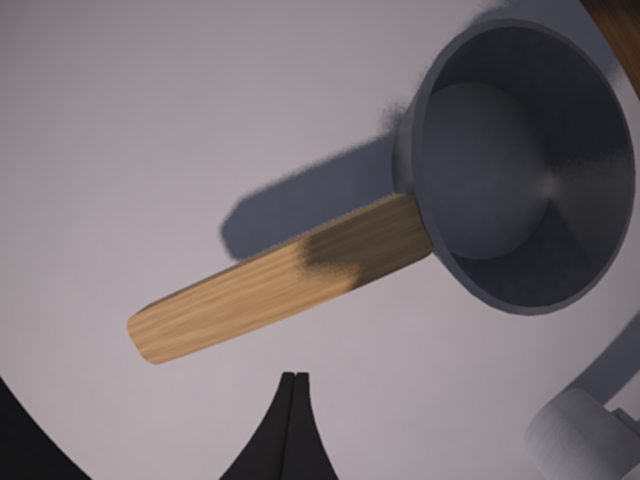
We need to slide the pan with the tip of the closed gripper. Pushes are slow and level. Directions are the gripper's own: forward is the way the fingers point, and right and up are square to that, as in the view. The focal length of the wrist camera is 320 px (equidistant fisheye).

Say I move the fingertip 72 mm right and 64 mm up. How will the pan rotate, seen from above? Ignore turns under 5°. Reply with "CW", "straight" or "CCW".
straight

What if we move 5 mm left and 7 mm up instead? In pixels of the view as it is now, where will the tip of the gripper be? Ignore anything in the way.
[280, 369]

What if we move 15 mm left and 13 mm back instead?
[249, 405]

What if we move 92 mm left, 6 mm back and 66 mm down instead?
[129, 470]

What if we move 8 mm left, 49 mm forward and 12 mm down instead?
[289, 351]

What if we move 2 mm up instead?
[296, 381]

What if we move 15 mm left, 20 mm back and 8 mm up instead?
[244, 398]
